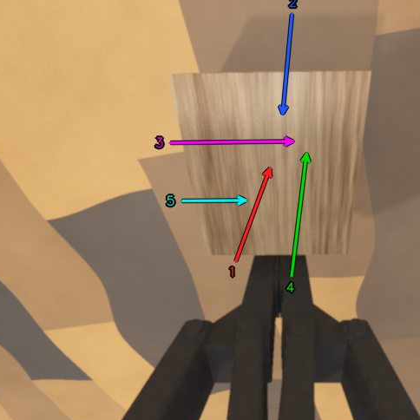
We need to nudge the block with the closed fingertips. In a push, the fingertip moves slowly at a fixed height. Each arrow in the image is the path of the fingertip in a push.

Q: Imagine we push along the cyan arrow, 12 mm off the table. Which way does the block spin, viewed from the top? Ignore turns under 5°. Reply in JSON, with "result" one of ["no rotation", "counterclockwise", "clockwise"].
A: {"result": "counterclockwise"}
